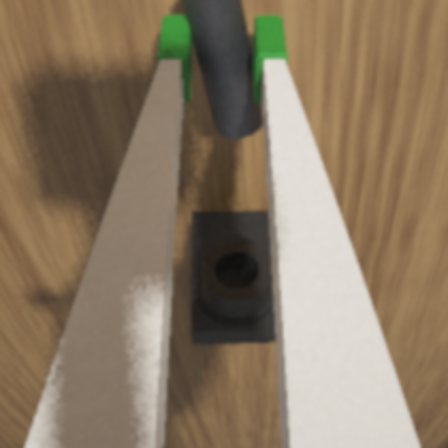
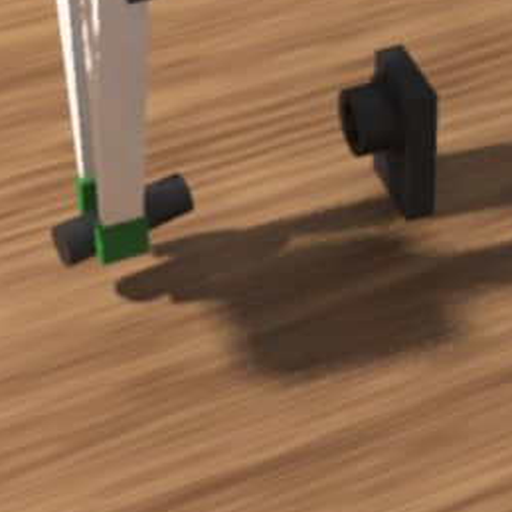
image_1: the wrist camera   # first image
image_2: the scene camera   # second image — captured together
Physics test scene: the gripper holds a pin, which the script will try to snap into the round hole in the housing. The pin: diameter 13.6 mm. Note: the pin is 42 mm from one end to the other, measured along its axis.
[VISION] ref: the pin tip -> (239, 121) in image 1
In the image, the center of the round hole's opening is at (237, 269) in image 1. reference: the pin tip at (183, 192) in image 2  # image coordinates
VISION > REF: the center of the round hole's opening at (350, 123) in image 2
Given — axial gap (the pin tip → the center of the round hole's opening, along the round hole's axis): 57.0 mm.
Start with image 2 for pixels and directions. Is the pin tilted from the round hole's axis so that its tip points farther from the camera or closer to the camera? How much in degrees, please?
Farther, 6°
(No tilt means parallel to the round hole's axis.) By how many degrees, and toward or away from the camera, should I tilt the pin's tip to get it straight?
6 degrees, toward the camera.
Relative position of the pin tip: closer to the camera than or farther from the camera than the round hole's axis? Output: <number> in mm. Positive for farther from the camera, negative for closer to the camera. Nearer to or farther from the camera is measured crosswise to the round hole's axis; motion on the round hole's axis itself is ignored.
7
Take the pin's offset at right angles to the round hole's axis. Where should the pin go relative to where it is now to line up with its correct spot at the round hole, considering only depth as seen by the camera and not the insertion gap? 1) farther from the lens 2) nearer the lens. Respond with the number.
2
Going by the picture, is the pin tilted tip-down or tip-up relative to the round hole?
tip-up
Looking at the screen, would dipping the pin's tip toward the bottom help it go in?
Yes
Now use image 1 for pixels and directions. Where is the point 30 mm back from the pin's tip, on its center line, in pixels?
(218, 28)
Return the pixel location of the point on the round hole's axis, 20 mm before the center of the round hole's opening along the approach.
(238, 234)
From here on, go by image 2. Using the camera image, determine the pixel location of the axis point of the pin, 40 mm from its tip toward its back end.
(68, 244)
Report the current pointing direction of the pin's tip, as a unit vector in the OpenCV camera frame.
[0.81, -0.31, 0.50]
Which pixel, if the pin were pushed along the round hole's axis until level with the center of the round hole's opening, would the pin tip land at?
(350, 148)
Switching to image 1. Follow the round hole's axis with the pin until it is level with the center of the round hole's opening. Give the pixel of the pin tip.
(236, 242)
